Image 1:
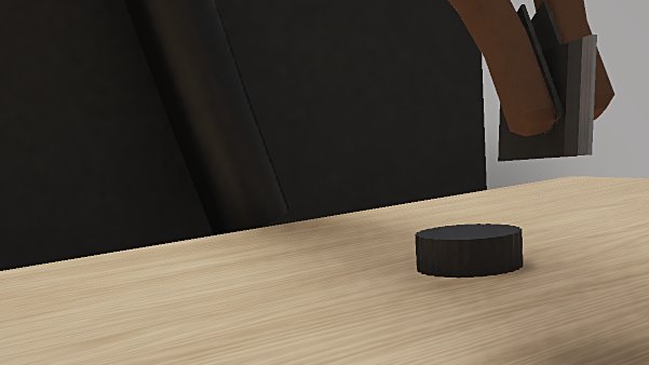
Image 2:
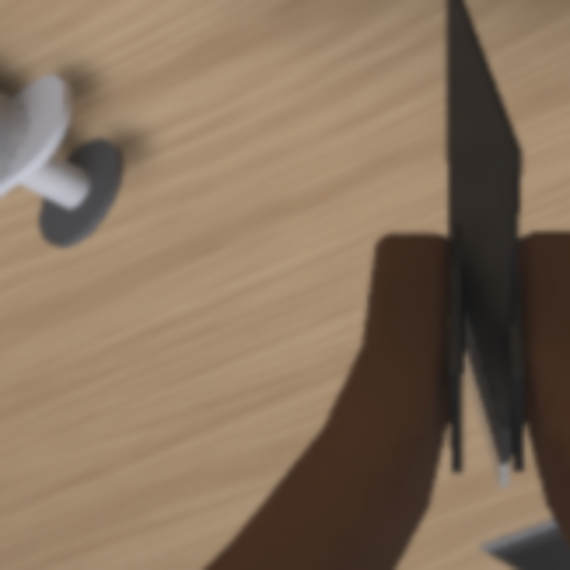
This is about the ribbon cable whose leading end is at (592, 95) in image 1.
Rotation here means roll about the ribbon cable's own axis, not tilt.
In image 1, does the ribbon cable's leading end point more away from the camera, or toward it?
Toward

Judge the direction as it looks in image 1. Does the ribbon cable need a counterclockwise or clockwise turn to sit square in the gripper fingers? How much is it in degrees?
Counterclockwise, 14°

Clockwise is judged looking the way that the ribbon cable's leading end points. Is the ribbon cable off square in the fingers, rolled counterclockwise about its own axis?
Yes

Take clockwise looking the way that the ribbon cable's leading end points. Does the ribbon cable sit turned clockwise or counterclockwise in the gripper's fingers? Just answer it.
Counterclockwise

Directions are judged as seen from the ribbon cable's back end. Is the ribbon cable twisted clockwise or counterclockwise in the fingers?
Counterclockwise
